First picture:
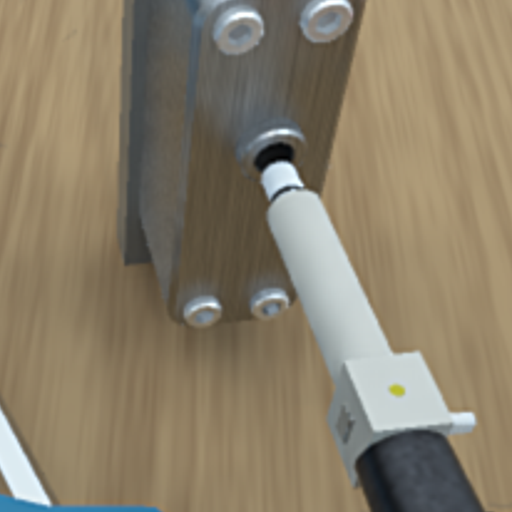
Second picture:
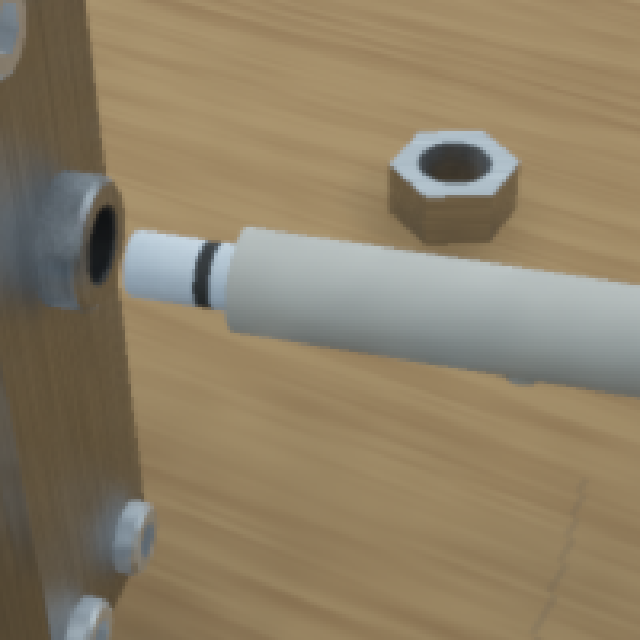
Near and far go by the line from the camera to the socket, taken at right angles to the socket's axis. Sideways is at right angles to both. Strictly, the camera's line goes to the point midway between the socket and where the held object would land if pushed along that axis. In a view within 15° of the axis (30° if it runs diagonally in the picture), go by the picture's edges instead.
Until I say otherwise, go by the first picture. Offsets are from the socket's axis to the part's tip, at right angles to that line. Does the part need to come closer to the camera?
Yes.
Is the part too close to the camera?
No.
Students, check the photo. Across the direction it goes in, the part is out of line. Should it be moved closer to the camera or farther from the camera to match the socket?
Closer
